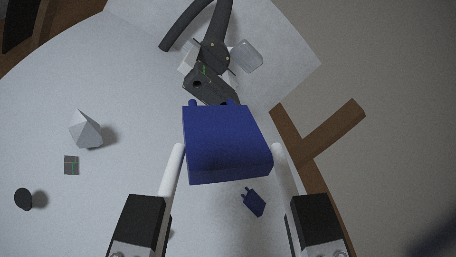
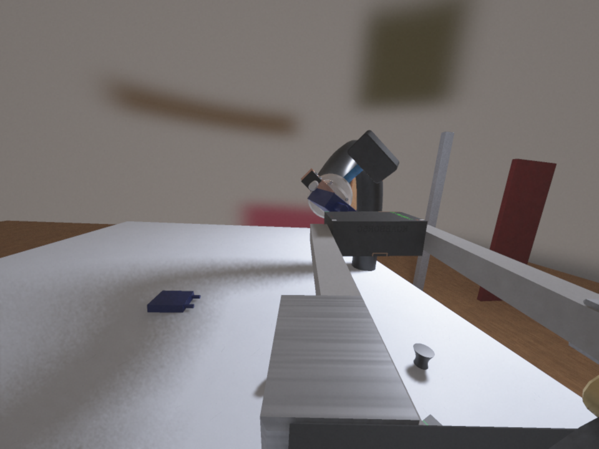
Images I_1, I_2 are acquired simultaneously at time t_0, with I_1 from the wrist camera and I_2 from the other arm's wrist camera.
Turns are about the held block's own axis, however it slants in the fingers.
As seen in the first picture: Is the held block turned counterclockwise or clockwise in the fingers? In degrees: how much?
Clockwise, 9.5 degrees

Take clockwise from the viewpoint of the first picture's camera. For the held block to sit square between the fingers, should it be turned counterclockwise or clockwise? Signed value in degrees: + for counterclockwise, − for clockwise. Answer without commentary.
+9.5

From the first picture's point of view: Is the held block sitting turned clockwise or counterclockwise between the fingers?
Clockwise

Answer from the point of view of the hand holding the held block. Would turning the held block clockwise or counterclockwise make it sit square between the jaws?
Counterclockwise
